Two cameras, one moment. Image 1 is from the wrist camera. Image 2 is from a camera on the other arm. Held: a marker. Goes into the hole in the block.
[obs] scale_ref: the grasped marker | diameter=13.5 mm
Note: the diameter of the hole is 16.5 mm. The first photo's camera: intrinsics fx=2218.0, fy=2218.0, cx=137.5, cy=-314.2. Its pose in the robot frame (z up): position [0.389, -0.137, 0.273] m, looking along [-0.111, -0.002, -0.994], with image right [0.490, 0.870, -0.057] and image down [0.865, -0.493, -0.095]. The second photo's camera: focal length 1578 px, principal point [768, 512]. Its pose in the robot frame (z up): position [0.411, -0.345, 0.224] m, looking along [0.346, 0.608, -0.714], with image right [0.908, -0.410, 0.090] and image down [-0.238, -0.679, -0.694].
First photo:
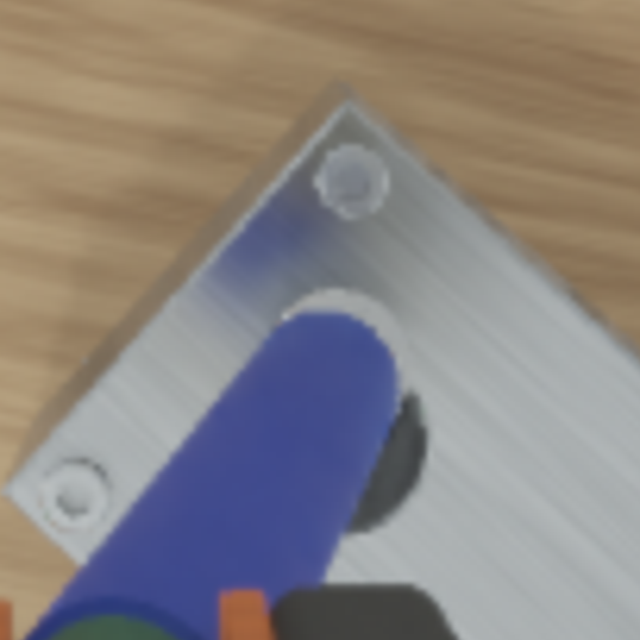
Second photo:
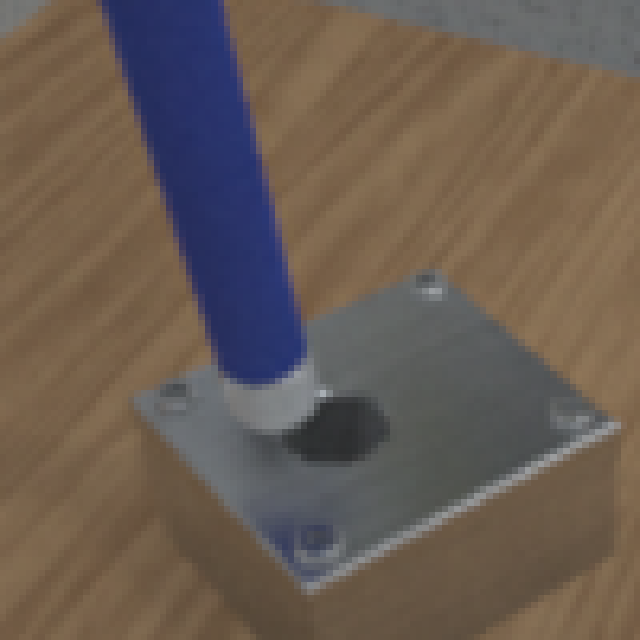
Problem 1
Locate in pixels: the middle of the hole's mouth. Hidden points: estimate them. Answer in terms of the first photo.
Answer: [341, 442]
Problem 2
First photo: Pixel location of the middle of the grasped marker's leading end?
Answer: [341, 359]
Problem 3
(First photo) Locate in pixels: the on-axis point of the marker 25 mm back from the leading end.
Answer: [305, 418]
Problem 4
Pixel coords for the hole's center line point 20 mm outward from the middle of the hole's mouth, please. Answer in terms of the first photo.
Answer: [349, 497]
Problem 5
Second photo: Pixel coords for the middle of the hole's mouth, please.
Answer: [334, 426]
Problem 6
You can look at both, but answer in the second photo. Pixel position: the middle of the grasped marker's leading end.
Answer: [275, 400]
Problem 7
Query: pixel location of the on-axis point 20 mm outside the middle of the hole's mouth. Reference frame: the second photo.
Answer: [319, 327]
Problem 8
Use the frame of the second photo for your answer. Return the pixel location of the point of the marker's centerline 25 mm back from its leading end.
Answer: [243, 289]
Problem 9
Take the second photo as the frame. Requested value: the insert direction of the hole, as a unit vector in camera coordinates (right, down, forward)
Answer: [-0.09, 0.69, 0.71]
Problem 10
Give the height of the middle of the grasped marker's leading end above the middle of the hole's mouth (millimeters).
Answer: 4
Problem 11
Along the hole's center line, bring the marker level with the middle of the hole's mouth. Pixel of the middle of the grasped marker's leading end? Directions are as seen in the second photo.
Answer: [278, 419]
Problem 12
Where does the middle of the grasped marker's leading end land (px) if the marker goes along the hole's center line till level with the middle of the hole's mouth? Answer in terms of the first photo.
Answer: [339, 350]
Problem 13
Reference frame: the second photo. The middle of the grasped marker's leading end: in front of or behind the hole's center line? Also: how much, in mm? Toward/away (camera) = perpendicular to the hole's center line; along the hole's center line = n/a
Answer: 3 mm behind
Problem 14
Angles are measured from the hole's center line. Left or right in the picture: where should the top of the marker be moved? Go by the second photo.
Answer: Right
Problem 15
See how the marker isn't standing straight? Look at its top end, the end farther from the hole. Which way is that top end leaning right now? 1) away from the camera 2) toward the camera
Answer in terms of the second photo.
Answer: 2
